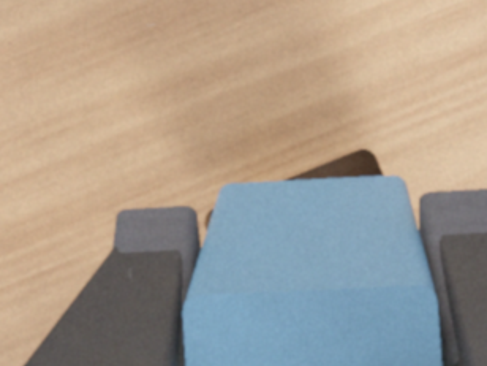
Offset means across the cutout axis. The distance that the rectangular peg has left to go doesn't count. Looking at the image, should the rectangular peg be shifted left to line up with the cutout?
Yes

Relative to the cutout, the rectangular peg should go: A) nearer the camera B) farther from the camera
B

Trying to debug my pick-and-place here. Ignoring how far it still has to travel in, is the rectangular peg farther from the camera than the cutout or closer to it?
Closer

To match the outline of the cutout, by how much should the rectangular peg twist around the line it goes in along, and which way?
Anticlockwise, 19°.

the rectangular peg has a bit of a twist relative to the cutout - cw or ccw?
cw

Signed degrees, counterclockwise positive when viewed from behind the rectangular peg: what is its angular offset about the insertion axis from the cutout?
-19

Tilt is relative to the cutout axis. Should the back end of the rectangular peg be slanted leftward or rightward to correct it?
It should be slanted rightward.

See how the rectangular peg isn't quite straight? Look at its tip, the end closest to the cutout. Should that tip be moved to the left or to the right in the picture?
Left
